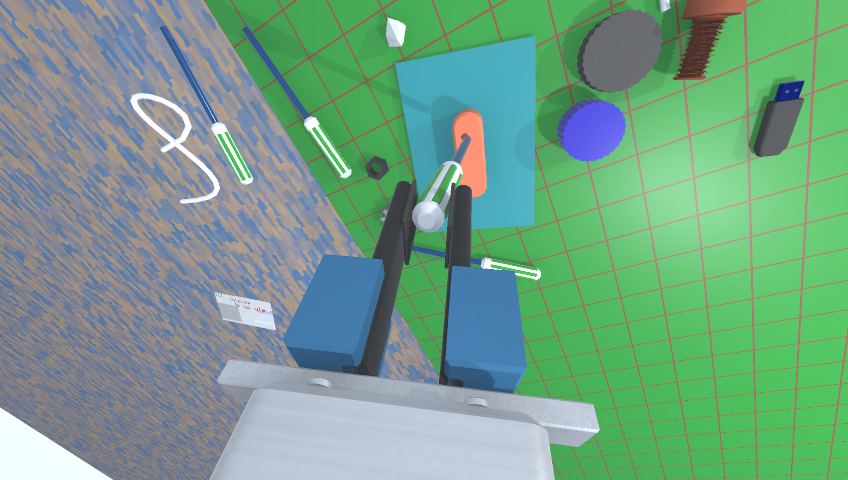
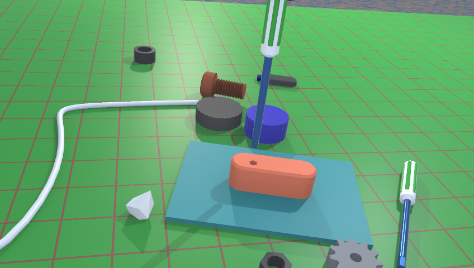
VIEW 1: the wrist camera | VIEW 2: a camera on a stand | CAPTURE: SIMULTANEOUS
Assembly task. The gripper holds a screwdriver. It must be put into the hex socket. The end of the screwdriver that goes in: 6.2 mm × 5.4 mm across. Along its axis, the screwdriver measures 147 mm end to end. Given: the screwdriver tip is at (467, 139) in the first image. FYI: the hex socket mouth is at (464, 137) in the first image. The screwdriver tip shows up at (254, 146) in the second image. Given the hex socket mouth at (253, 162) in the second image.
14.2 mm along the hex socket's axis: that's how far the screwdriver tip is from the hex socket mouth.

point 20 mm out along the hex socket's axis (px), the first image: (463, 142)
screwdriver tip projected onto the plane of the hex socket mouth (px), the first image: (468, 135)
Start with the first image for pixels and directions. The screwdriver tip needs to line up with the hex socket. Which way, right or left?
left
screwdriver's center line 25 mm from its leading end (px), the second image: (258, 121)
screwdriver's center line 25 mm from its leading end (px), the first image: (463, 146)
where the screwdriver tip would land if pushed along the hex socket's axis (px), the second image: (252, 160)
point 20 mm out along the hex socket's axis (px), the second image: (256, 142)
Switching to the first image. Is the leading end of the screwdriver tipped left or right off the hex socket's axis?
right
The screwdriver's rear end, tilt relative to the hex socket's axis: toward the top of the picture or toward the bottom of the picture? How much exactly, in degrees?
1° down
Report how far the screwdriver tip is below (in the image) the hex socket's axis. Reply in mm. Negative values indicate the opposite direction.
-1
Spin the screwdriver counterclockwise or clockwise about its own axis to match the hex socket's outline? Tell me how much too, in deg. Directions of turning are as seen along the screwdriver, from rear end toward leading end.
Can't tell exactly from this view: probably between 3° clockwise and 29° counterclockwise. I'd look again from closer, or from another side.
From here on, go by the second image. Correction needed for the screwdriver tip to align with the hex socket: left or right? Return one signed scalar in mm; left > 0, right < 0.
-1
